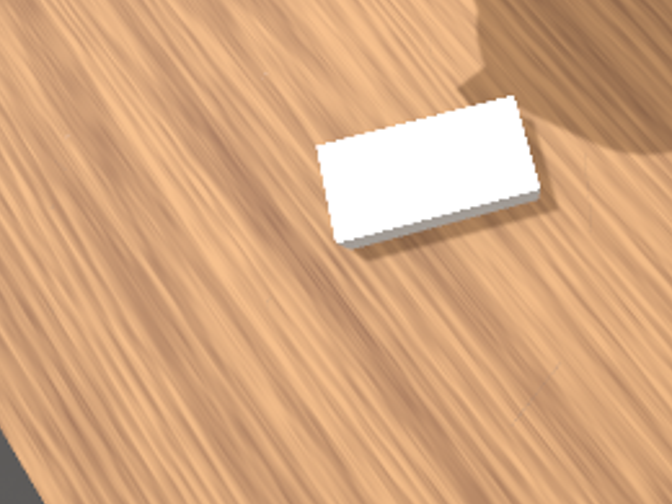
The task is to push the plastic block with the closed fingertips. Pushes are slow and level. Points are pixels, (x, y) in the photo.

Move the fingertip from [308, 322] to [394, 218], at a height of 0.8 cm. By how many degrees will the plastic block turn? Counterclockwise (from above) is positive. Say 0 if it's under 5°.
-18
